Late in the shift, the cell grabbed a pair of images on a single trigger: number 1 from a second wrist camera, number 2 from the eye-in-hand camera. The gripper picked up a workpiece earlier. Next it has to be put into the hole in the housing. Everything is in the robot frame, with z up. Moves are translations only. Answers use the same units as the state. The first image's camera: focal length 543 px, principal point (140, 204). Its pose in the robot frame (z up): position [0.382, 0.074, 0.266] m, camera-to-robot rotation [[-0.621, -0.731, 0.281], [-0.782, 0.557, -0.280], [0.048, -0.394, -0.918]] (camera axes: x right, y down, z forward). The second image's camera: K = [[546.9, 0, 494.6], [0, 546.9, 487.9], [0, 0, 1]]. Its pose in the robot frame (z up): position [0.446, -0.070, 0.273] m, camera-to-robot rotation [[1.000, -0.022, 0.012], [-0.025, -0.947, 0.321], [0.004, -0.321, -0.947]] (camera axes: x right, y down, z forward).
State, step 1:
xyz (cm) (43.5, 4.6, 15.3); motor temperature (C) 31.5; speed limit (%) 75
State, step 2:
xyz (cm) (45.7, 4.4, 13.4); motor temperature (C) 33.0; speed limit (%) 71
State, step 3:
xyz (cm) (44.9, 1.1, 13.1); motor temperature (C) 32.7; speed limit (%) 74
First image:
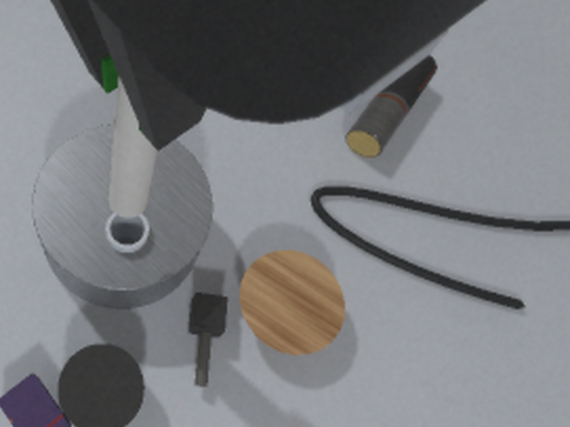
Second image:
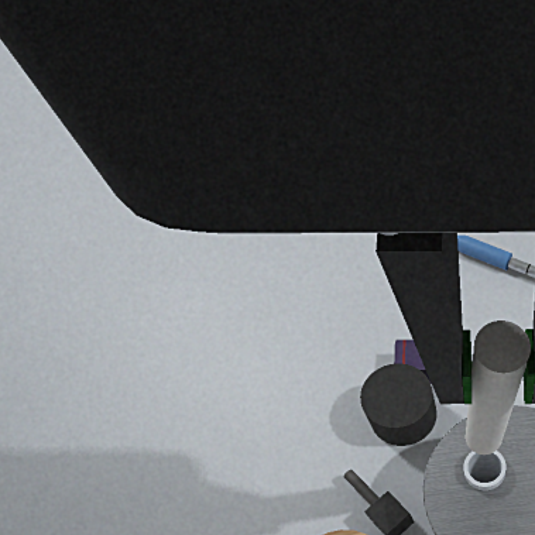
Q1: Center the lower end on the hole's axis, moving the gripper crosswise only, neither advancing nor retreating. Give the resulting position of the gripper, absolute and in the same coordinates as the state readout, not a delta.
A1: (44.9, 1.0, 13.1)

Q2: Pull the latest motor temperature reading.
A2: 32.7 C

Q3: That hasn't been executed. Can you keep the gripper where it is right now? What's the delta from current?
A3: (0.0, 0.0, 0.0)
